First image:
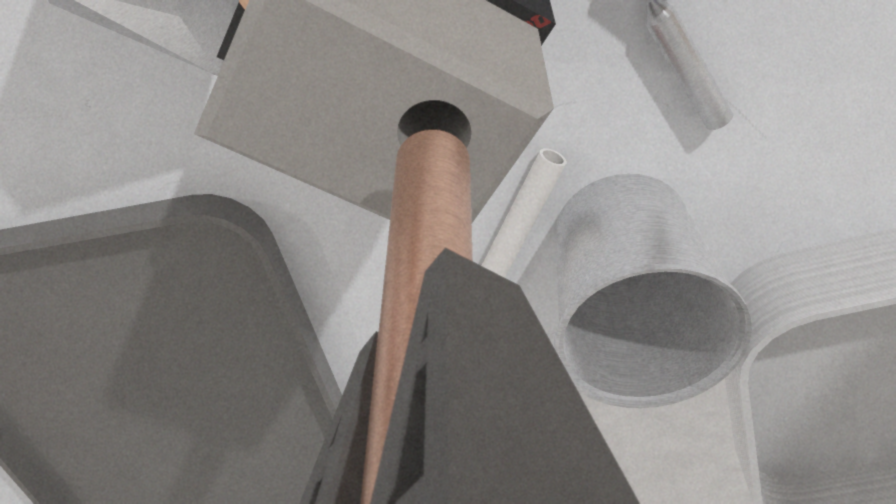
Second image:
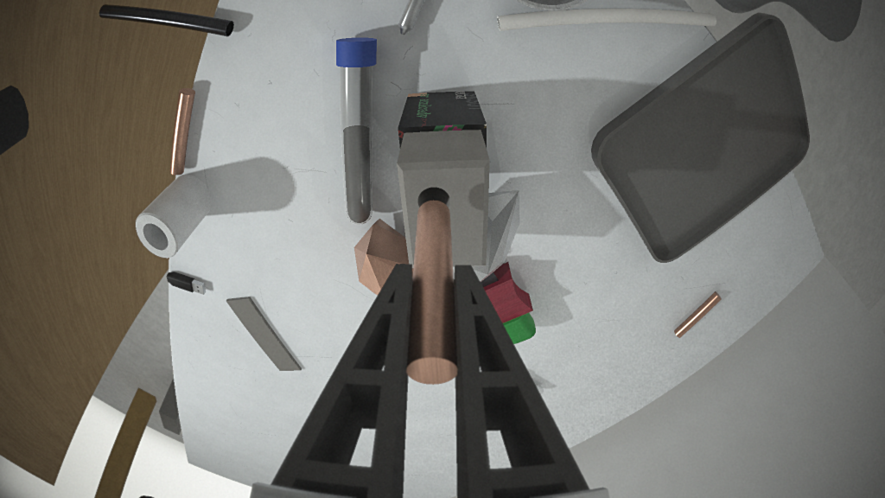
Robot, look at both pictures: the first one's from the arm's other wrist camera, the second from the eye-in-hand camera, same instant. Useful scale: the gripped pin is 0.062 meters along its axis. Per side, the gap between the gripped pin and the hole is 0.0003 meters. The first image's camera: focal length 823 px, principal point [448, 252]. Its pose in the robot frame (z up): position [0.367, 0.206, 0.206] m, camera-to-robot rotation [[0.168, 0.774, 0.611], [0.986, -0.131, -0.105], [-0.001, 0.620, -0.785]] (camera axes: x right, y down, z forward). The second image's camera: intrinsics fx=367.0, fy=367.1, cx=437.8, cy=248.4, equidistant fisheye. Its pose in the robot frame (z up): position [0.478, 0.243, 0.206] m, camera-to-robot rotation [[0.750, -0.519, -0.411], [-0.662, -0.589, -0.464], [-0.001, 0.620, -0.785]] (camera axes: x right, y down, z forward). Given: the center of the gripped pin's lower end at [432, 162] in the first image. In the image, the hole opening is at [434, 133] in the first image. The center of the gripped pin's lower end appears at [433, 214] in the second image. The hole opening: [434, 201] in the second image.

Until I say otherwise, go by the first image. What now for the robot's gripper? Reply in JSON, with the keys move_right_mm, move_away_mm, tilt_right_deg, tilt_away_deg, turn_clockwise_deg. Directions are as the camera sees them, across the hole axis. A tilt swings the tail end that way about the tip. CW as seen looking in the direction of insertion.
{"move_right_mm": 0.1, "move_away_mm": 0.0, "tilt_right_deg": 0, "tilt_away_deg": 0, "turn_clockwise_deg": 0}
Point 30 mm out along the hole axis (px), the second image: [432, 253]
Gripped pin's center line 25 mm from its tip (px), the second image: [433, 261]
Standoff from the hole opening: 8.5 mm
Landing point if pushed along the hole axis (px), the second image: [434, 201]
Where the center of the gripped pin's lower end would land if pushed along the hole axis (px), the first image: [433, 133]
